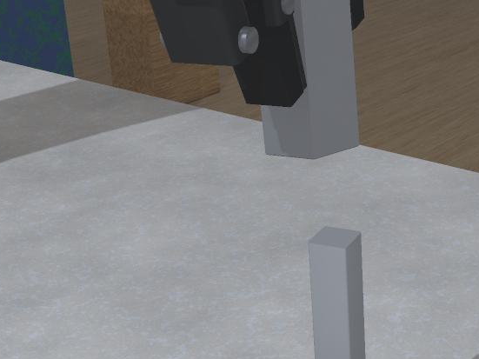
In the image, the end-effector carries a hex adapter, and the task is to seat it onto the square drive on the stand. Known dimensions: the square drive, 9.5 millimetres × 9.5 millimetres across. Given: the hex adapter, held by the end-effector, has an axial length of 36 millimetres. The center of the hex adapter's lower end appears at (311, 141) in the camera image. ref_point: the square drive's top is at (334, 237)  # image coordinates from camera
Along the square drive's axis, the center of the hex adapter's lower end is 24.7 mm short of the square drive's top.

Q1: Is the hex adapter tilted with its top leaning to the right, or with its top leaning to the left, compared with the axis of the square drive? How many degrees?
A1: left, 2 degrees

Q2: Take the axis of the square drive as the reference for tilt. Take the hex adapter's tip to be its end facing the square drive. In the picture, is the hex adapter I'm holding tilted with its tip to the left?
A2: No

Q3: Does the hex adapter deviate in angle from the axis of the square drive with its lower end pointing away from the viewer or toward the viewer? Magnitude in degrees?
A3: 0 degrees

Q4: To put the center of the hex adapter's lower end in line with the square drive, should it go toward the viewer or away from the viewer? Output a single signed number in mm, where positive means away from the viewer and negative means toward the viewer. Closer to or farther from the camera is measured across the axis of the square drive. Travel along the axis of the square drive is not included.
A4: +3.7

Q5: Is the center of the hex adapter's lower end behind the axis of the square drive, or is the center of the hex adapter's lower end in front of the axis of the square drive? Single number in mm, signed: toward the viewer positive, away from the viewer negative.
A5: +3.7
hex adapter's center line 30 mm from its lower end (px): (299, 5)
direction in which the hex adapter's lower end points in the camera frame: [0.07, 0.94, 0.33]
